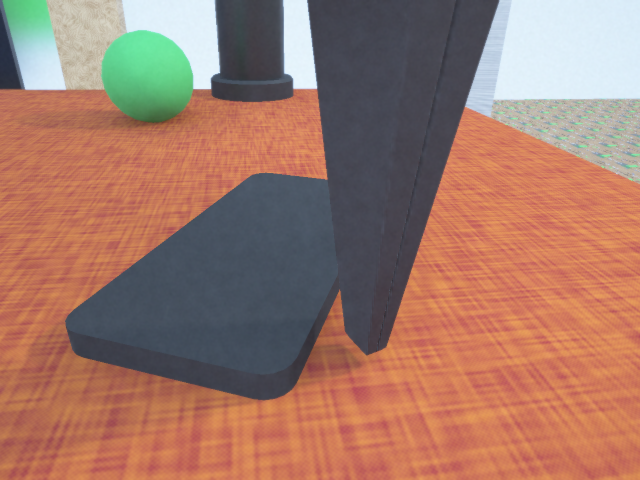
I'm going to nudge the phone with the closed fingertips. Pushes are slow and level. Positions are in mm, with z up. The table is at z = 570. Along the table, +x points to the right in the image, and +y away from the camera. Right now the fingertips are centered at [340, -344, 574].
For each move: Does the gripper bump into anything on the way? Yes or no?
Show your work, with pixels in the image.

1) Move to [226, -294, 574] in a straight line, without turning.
Path of the gripper's tip: [364, 343] to [48, 250]
Height above the table: 4 mm to 4 mm
After 9 mm, a finger hits the phone at [316, 315].
Answer: Yes
